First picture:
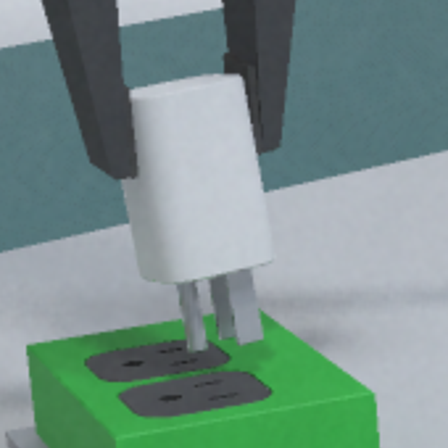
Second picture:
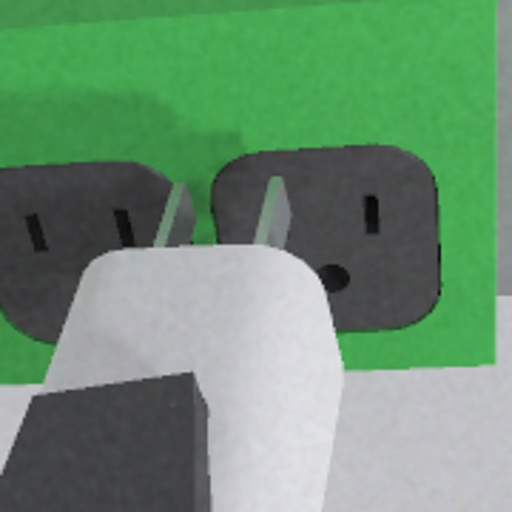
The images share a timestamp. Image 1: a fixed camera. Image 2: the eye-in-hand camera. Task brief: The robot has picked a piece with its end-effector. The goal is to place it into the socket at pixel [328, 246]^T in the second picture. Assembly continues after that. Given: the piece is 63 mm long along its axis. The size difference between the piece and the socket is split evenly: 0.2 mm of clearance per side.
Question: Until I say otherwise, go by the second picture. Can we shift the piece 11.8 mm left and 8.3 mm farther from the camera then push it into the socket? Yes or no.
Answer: No. That move goes the wrong way. Tilt the piece's rear end 5.4° right and 4.4° closer to the camera, pivoting on its tip. Roll it 4.5° clockwise, as seen from its rear end. Shift the piece 11.8 mm right and 8.3 mm farther from the camera. Then push it straight in.
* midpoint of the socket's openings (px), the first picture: [194, 393]
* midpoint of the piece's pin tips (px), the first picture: [221, 345]
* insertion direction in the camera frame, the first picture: [0.08, 0.97, 0.25]
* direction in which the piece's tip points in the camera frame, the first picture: [0.17, 0.97, 0.16]
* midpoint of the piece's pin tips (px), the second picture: [242, 226]
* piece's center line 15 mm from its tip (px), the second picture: [220, 308]
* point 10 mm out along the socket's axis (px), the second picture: [325, 294]
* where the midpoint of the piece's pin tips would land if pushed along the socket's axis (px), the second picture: [246, 191]
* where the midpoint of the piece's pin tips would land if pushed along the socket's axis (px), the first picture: [224, 376]
